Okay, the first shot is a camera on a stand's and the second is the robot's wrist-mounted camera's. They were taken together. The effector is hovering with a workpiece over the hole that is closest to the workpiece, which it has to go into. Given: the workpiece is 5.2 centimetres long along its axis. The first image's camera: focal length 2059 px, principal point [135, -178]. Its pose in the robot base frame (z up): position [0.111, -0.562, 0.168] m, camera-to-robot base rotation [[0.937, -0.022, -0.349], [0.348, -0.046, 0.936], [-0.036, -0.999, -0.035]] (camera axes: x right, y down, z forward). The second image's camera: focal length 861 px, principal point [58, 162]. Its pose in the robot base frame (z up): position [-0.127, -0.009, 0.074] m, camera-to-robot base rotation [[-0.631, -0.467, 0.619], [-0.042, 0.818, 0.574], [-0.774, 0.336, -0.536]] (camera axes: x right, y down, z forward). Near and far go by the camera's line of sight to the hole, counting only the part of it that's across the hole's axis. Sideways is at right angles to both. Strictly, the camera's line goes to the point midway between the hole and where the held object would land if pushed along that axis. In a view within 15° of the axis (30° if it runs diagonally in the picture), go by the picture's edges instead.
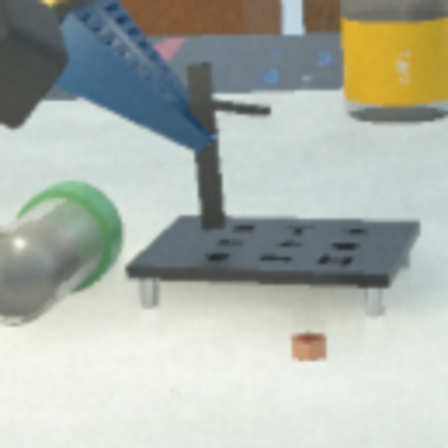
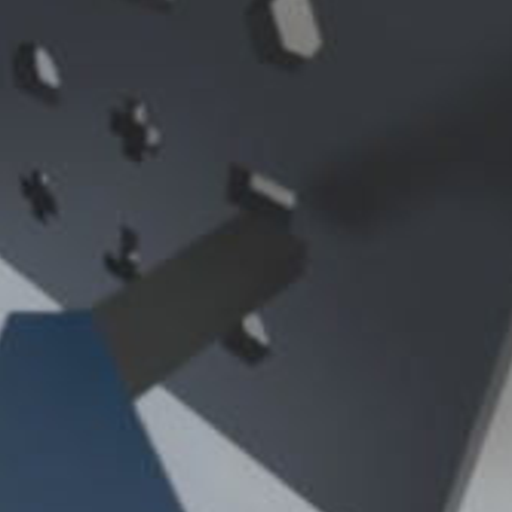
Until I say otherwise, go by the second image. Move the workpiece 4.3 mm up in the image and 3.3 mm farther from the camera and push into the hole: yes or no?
No. Swing the workpiece's rear end 3° up in the image and 2° farther from the camera, pivoting on its leading end. Then make that move, and slide it straight in.
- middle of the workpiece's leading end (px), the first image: [214, 228]
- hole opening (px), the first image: [231, 242]
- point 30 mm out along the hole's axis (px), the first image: [227, 146]
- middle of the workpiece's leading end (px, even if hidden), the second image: [275, 240]
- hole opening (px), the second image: [258, 197]
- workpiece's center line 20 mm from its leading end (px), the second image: [127, 343]
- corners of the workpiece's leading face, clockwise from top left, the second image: [250, 214], [305, 242], [301, 266], [247, 237]
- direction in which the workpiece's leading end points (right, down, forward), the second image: [0.74, -0.36, 0.58]
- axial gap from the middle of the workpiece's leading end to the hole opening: 4.0 mm
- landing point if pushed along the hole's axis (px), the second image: [302, 223]
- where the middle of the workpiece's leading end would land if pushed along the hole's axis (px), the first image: [214, 241]
